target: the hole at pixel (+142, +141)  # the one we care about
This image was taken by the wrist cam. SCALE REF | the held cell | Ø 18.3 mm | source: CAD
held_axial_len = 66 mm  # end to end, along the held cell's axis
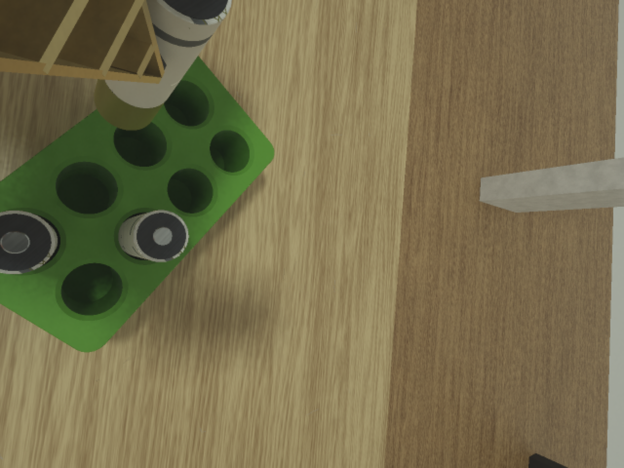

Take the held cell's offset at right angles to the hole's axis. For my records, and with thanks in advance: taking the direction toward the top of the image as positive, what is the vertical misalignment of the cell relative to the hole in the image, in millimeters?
+4.8 mm
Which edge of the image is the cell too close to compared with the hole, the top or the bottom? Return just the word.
top
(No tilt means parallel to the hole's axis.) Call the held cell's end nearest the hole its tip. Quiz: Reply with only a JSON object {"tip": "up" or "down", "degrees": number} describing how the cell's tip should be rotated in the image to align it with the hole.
{"tip": "up", "degrees": 4.1}
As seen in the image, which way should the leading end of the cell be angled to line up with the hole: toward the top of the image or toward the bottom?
top
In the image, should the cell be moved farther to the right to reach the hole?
Yes
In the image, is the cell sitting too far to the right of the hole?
No
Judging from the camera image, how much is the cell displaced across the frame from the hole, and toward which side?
9.7 mm toward the left
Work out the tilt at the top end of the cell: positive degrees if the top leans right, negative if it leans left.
+1.9°
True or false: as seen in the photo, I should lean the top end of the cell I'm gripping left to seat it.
True
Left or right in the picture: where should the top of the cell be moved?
Left
